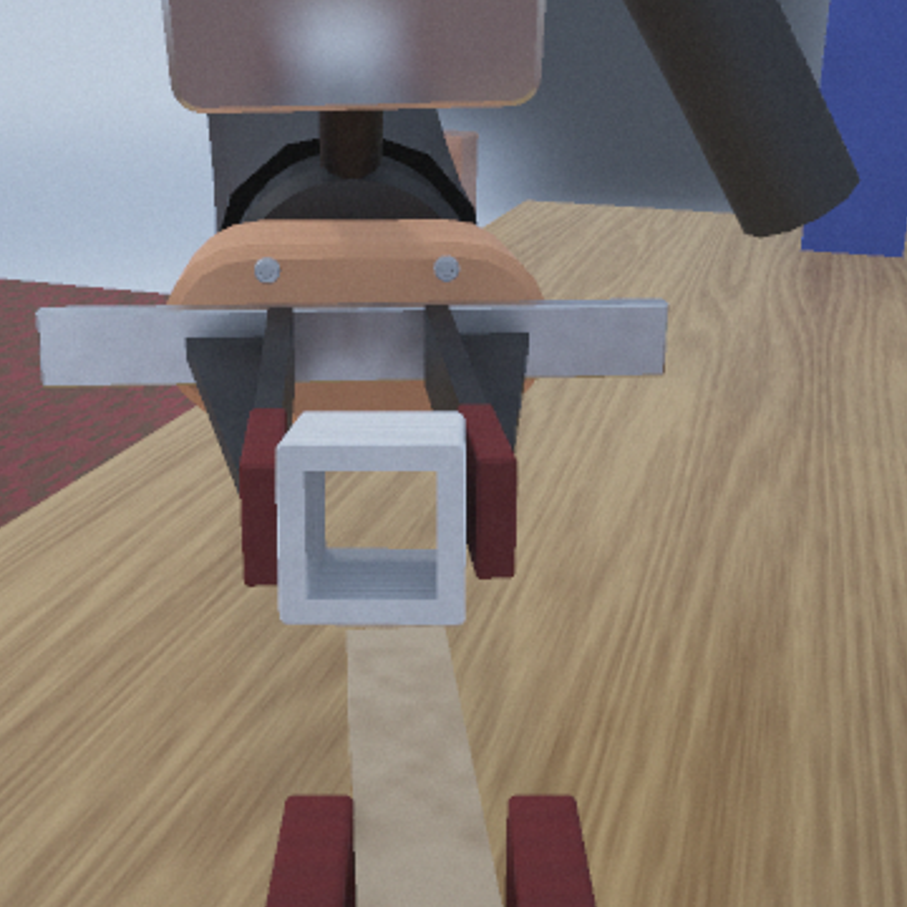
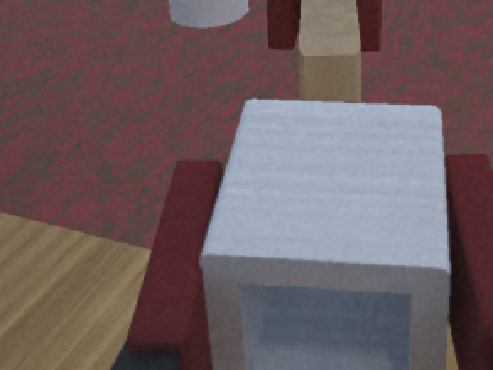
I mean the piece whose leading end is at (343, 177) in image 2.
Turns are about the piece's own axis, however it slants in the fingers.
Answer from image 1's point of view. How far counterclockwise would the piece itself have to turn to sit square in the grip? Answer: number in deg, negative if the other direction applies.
0
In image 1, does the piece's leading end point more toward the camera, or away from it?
toward
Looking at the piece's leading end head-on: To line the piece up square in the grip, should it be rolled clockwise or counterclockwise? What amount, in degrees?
0°
